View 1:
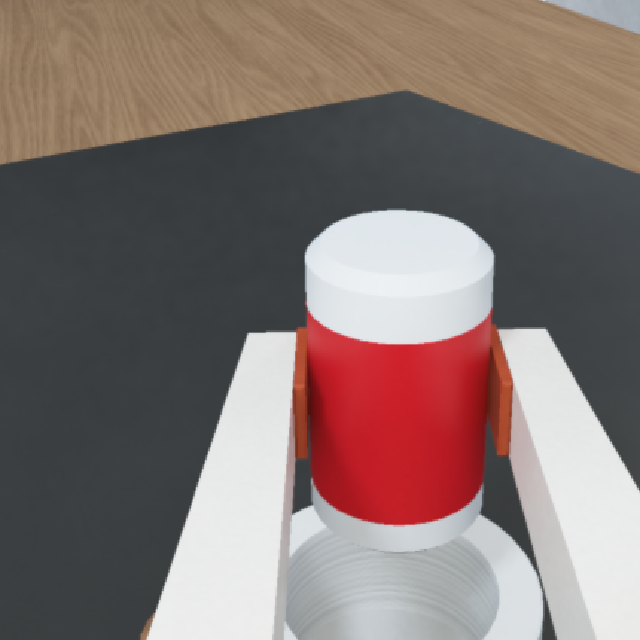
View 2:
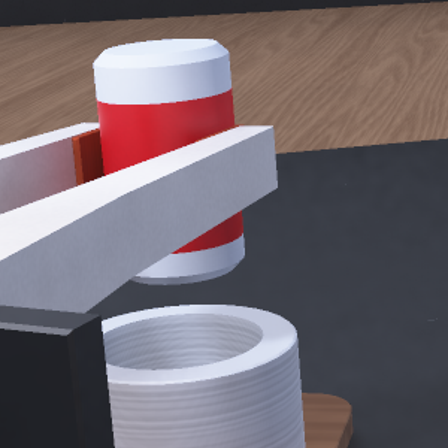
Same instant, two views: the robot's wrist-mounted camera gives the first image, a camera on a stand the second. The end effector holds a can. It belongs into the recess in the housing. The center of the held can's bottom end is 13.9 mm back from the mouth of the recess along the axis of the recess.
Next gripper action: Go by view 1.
It's lined up and straight, so slide it straight in.
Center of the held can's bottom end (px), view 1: (396, 504)
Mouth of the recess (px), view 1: (388, 586)
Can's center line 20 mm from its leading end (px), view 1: (397, 386)
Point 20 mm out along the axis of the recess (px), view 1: (389, 476)
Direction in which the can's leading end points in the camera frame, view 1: [0.01, 0.93, 0.36]
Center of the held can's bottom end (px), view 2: (180, 268)
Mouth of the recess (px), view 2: (177, 340)
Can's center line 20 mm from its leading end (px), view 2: (171, 166)
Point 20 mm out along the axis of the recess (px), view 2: (167, 239)
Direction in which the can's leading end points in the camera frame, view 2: [0.08, 0.97, 0.24]
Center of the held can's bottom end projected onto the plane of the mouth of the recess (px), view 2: (186, 338)
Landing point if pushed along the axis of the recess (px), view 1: (395, 579)
